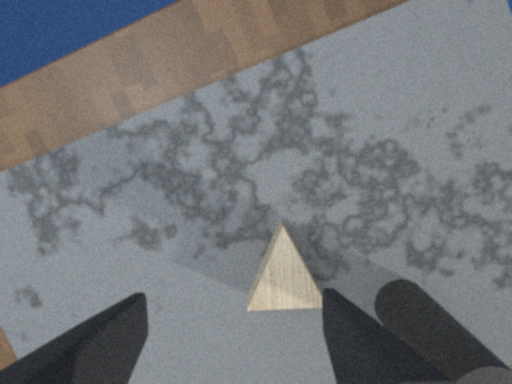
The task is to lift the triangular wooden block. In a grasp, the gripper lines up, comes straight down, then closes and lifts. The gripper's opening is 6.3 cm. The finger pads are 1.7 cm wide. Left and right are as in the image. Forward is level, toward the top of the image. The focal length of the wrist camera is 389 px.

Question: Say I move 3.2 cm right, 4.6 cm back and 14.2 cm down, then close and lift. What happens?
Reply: It's held firmly, and lifts cleanly.
